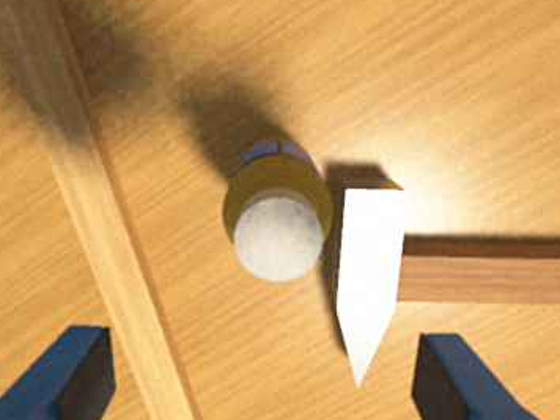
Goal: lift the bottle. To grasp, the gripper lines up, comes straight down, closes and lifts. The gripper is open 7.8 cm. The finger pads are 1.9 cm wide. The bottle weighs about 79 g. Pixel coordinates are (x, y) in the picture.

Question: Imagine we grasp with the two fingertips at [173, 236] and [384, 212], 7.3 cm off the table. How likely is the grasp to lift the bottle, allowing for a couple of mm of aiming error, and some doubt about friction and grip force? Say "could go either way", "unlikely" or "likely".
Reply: likely
